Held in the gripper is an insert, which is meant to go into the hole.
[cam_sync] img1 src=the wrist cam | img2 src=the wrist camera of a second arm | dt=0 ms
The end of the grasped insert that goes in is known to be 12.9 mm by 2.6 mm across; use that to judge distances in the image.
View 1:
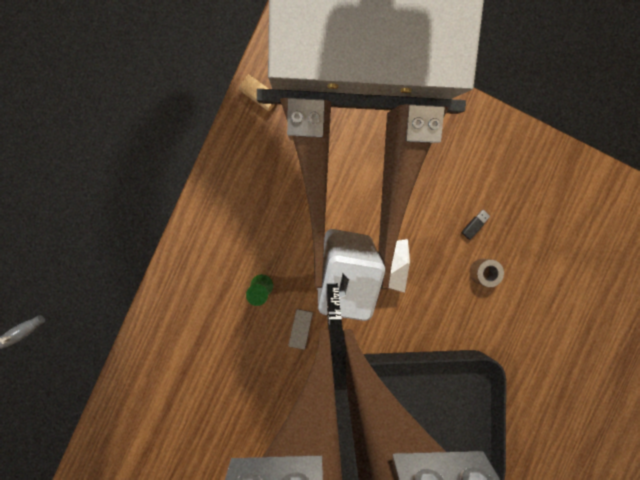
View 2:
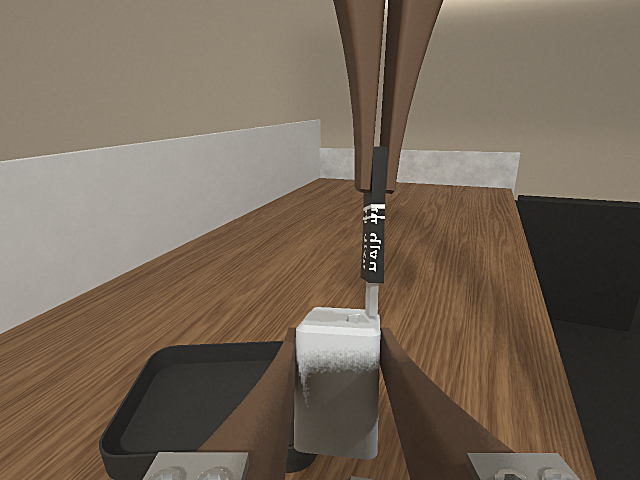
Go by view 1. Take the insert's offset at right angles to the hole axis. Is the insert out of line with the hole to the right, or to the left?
left
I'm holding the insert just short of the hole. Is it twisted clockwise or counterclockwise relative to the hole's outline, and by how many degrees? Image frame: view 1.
Counterclockwise, 12.3 degrees.
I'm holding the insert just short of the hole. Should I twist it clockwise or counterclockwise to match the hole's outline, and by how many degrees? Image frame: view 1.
Clockwise, 12.3 degrees.
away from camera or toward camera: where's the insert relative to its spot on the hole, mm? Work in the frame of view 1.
toward camera, 2.4 mm
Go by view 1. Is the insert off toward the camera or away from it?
toward
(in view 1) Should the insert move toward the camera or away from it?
away
